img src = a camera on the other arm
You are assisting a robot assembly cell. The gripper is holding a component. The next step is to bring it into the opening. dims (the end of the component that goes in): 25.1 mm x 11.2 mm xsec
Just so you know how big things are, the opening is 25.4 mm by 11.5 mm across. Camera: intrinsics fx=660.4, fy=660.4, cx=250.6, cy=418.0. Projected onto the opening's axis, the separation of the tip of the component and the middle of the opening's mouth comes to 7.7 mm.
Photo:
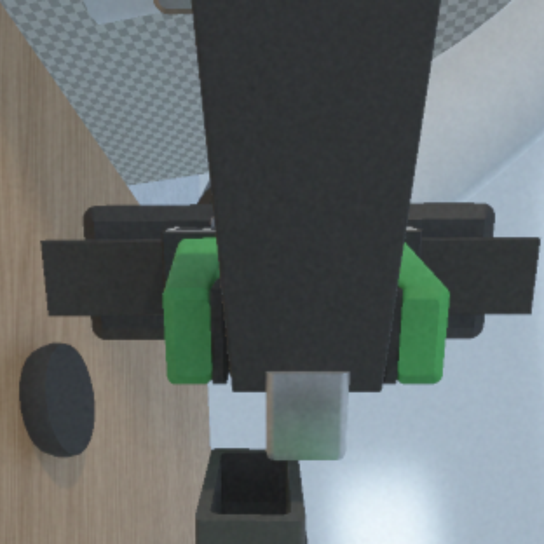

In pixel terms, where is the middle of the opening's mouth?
(252, 479)
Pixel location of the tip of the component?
(301, 431)
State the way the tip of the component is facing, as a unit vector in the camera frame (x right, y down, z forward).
[0.01, 0.95, 0.31]
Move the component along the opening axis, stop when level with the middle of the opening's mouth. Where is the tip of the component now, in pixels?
(300, 477)
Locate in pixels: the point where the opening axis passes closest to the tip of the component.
(252, 433)
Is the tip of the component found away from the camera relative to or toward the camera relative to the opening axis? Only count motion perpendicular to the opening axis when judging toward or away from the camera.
away
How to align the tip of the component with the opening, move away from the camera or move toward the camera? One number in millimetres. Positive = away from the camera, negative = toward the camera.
-1
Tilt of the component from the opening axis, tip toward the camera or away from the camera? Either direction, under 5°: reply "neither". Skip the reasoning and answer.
neither
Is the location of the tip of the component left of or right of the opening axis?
right
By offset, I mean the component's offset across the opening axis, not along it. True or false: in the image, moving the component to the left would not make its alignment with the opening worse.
True
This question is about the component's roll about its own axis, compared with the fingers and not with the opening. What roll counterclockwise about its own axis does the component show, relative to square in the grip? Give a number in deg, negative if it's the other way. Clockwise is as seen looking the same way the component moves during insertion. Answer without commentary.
0
